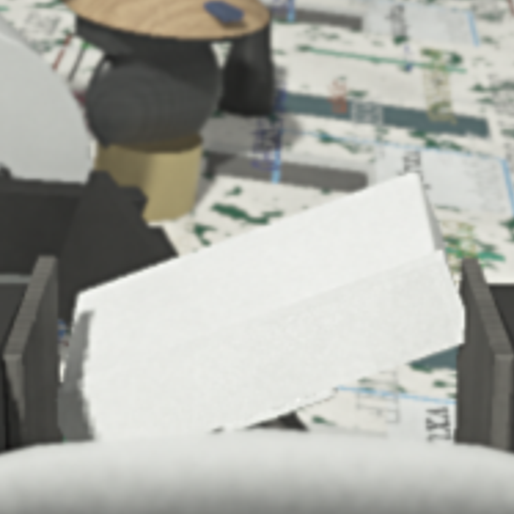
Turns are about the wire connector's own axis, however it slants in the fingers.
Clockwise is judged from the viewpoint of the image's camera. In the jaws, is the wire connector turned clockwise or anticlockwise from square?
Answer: Anticlockwise
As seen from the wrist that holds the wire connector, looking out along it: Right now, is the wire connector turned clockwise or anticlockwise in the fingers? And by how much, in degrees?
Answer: 22° anticlockwise
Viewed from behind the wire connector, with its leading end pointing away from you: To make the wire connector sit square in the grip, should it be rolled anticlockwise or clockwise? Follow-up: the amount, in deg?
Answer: 22° clockwise
